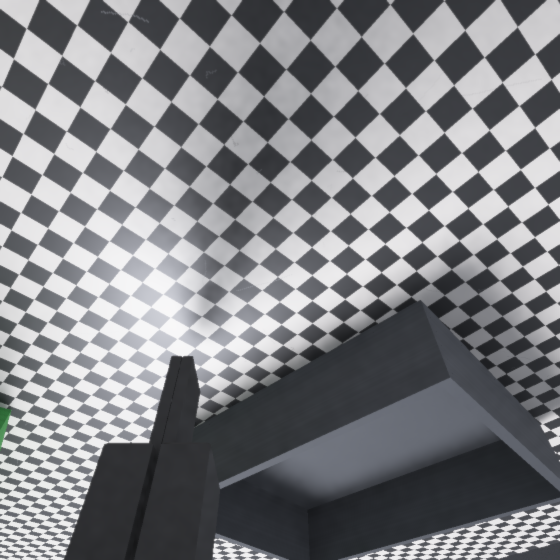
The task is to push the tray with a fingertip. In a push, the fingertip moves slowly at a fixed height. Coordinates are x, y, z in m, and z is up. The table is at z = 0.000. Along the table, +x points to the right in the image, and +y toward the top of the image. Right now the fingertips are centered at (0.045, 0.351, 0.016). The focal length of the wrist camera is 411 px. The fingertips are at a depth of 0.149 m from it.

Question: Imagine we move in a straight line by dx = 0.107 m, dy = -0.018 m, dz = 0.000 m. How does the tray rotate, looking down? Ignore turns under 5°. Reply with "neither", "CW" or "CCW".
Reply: CW

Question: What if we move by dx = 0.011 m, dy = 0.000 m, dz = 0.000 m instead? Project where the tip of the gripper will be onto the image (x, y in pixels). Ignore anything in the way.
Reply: (215, 373)

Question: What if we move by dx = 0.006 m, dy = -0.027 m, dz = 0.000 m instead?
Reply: (211, 415)
